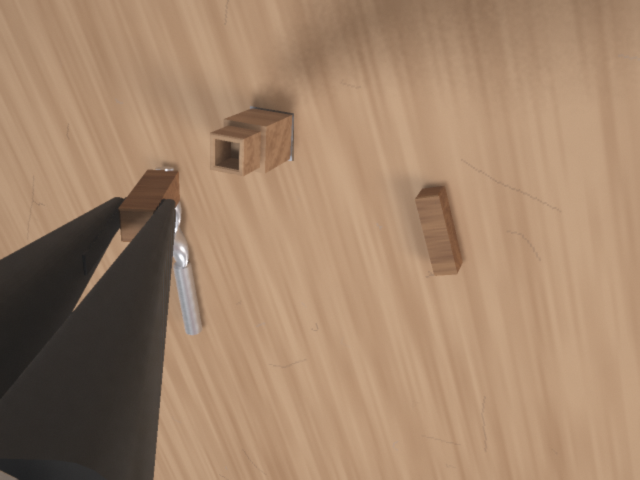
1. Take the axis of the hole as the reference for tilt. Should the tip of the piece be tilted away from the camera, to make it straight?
No

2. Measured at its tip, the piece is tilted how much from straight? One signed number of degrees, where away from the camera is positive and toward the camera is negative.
+20.2°

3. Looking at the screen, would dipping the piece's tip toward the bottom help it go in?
Yes

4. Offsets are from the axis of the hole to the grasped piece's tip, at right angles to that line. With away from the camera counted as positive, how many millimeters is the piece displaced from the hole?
-2.3 mm

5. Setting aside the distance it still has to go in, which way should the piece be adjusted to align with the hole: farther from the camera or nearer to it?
Farther
